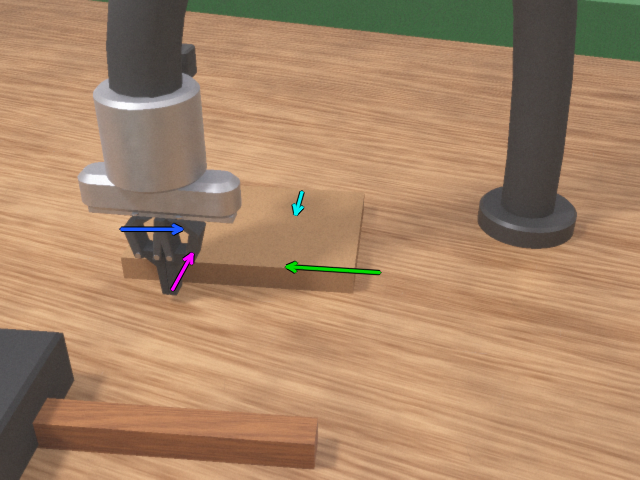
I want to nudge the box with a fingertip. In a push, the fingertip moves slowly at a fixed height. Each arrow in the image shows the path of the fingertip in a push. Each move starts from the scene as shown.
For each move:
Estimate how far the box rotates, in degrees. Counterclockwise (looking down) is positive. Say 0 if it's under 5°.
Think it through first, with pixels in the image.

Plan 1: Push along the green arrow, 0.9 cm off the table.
Center of mass: [252, 232]
Path: [379, 272] to [287, 266]
Looking along the push, its line passes 4.9 cm left of the center of mass.
Pushing on the left turns it clockwise.
Answer: -15

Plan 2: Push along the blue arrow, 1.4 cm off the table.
Center of mass: [252, 232]
Path: [121, 229] to [181, 229]
The line of the push goes through the center of mass.
That leaves almost no lever to turn it.
Answer: 0
